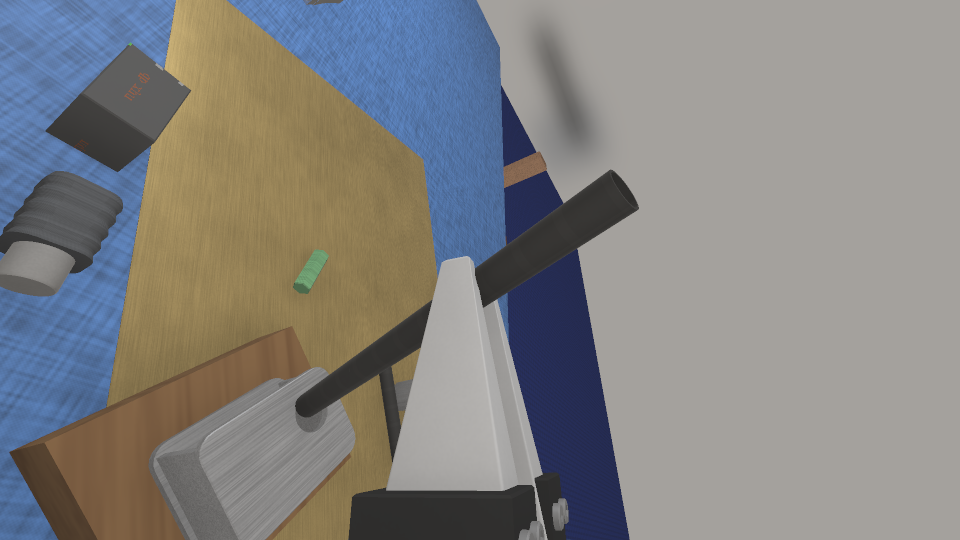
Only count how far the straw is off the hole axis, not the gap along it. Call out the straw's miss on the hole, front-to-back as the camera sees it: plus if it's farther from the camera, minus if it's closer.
-4 mm

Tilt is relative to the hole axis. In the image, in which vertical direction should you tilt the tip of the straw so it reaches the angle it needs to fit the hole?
Up

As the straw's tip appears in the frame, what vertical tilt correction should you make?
Tip tilted up

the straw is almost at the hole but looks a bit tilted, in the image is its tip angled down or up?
its tip is angled down.

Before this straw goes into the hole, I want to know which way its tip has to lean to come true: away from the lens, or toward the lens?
Toward the lens

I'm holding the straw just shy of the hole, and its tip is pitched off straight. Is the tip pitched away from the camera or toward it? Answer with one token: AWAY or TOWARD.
AWAY

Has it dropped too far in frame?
No

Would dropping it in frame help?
Yes

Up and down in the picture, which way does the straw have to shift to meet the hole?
Down
